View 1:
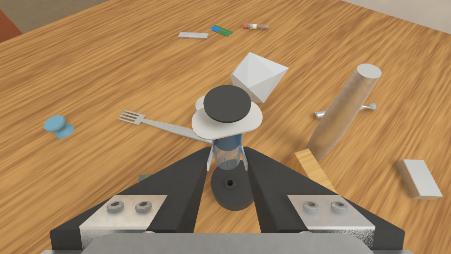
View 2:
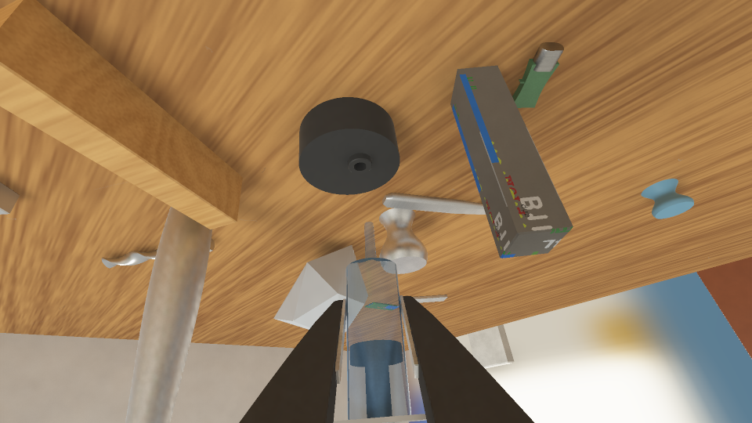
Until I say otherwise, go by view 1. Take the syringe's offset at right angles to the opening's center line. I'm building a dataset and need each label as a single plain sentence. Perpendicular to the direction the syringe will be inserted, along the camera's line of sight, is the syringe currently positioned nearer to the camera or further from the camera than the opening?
It is positioned further from the camera.
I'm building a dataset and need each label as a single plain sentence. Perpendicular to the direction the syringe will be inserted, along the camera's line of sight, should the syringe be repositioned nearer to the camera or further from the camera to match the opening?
It should be repositioned nearer to the camera.
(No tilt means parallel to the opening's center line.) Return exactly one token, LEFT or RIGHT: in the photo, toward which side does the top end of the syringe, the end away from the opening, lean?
RIGHT
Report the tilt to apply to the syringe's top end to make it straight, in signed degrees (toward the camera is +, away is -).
-2°
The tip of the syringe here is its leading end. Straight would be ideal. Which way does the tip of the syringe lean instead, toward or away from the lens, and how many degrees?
Away from the lens, 2°
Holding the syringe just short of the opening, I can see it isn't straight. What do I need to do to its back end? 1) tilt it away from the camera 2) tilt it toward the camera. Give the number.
1
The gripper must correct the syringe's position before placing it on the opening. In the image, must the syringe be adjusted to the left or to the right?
To the right
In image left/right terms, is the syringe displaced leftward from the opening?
Yes
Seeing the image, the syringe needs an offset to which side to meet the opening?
The right
